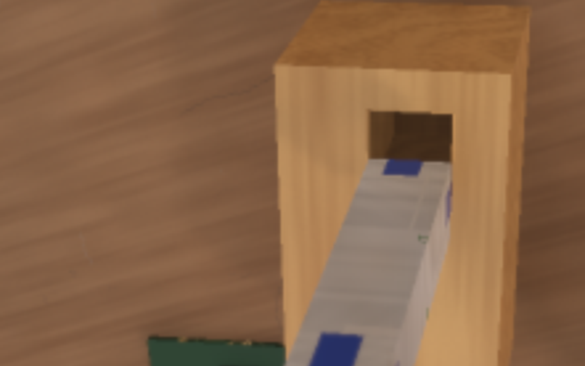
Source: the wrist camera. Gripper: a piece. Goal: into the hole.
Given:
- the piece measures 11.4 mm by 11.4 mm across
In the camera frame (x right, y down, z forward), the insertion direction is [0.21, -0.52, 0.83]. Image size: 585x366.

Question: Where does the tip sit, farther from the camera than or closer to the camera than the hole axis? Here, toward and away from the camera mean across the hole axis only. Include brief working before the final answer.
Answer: Tip at (410, 197), hole at (410, 153)
Gap along the axis ≈ 8.4 mm
Pushed straight in, it lands at (419, 174)
Its miss has a component of 16.6 px farther from the camera
Scale that way ≈ 6.56 px/mm
Offset = 16.6 / 6.56 = 2.5 mm
Answer: farther

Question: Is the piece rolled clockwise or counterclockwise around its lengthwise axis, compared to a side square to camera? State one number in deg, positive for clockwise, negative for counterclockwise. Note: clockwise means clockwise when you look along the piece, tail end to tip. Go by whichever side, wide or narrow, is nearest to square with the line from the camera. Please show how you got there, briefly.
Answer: Across its tip, its midline runs from (370, 194) to (451, 199)
Square to the camera, that would run from (371, 184) to (449, 210)
So it's rolled about 17° counterclockwise
Answer: -17

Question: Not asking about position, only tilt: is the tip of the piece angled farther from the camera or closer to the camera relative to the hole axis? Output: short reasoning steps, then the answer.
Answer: If it were straight, the piece would be seen about 24° from end-on
It's seen about 28° from end-on
Its tail end leans 28 - 24 = 4° farther from the camera, so its tip points closer to the camera
Answer: closer

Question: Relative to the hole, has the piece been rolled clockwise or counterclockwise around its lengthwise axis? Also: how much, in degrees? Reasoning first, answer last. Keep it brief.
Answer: Across its tip, its midline runs from (370, 194) to (451, 199)
Matched to the hole, that would run from (370, 194) to (451, 199)
So it's rolled about 0°
Answer: 0°
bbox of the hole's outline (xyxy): [369, 111, 452, 194]
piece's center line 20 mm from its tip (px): (386, 267)
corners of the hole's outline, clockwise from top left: (369, 111), (452, 115), (450, 194), (369, 189)
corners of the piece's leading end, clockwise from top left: (369, 157), (451, 161), (450, 236), (370, 230)
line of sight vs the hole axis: 22°
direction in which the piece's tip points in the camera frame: [0.21, -0.58, 0.79]
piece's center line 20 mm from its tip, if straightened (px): (387, 257)
